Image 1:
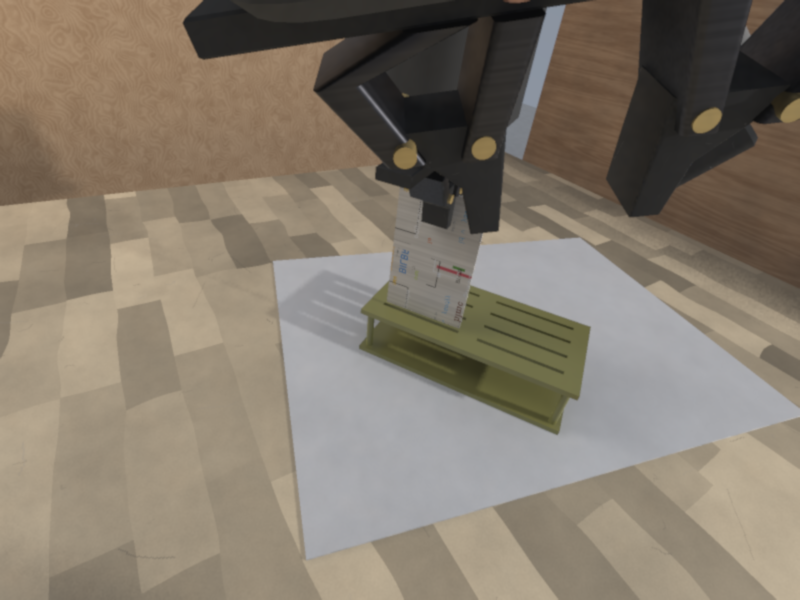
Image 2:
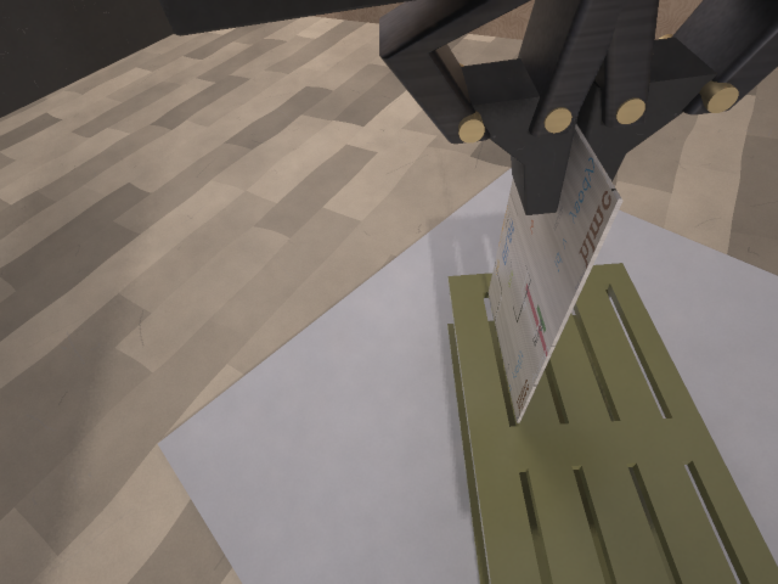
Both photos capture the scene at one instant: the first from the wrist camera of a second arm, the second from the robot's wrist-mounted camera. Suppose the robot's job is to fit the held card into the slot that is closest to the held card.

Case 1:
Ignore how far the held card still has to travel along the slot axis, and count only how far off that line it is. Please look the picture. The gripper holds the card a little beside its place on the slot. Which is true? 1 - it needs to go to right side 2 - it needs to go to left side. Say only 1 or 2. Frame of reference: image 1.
2

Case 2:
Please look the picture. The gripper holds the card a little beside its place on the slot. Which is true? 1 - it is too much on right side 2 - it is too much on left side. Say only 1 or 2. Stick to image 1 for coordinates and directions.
1

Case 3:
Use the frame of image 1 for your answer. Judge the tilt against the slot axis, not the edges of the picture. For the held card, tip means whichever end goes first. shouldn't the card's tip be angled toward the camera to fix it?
no

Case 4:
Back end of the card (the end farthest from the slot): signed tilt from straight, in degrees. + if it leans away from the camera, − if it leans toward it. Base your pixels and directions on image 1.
4°

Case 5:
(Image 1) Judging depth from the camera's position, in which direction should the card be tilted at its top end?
Toward the camera's position
